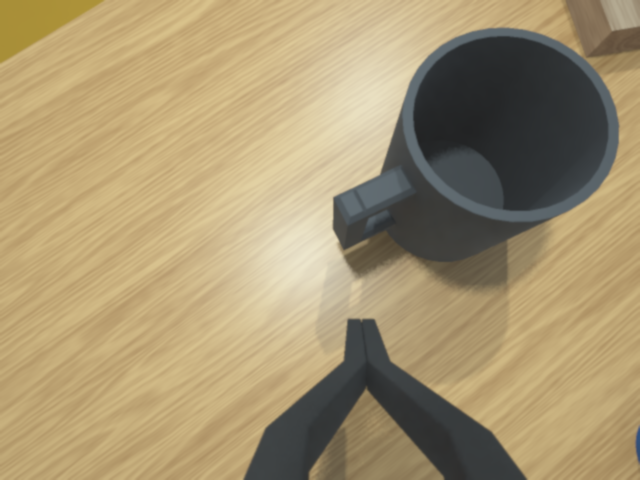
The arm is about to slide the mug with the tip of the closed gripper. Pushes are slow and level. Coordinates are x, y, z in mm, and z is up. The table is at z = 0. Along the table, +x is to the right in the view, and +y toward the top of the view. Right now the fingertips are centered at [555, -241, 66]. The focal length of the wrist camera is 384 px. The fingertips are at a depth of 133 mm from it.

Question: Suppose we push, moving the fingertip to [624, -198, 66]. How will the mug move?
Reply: It slides, and turns counterclockwise by about 25° (seen from above).

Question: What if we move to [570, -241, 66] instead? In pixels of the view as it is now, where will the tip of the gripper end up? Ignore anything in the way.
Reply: [405, 332]

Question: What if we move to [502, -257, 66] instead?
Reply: [207, 382]

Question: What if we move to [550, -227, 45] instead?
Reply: [344, 296]

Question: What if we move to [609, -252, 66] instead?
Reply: [524, 366]

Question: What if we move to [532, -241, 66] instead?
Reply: [295, 332]

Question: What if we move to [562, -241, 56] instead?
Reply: [378, 331]

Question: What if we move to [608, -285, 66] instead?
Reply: [532, 476]
